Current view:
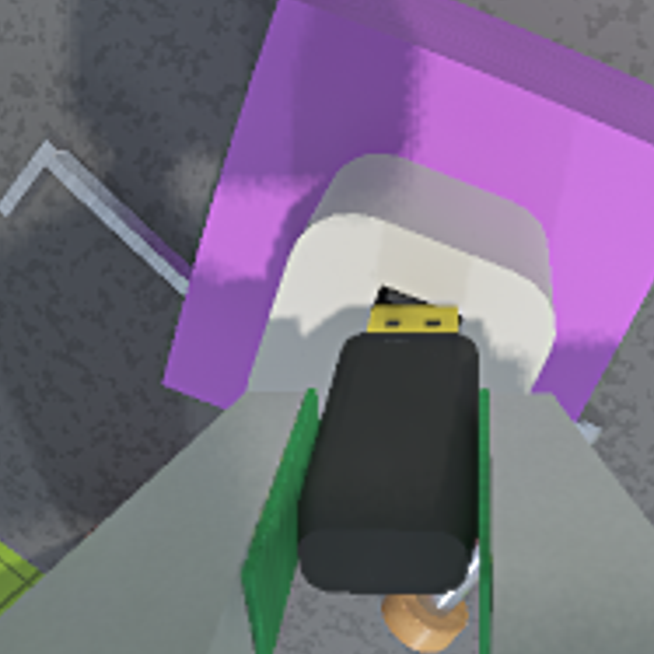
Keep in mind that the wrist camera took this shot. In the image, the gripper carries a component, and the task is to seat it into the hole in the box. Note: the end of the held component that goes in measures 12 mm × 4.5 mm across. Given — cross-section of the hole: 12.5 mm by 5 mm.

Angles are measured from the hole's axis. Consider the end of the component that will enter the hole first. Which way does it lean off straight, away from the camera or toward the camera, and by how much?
Away from the camera, 1.9°

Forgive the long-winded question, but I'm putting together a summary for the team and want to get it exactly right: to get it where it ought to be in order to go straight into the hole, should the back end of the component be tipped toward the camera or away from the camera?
Away

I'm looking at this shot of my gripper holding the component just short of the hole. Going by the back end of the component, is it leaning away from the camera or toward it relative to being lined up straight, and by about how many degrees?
Toward the camera, 1.9°

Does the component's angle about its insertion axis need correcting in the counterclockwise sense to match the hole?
No.

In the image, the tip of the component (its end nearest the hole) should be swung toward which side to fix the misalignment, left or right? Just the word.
right

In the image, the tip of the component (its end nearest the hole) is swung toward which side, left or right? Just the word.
left

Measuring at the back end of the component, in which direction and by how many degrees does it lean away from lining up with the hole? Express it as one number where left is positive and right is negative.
-1.6°
